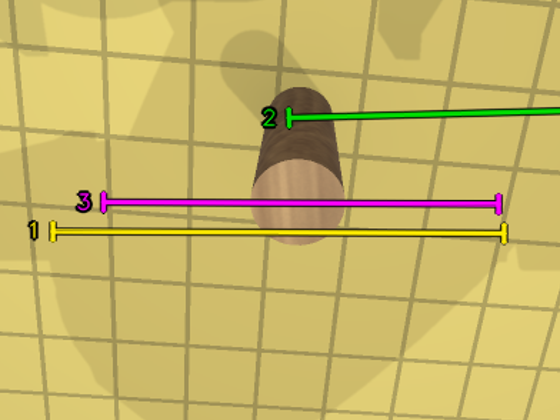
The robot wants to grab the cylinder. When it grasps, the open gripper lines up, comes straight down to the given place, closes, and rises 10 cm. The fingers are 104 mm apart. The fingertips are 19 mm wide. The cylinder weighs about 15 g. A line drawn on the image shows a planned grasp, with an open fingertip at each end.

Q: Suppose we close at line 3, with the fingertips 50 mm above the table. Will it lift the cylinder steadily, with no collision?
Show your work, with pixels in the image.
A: Open fingertips: (103, 202) and (498, 204)
Way in: clear.
The fingers overlap it by 16 mm from their tips.
Width at the pads: 22 mm
Once gripped, the pads press on it head-on.
Weight: about 15 g
Center of mass: (299, 153), 6 mm horizontally from the middle of where it's gripped
The pads can hold that.
Answer: Yes.
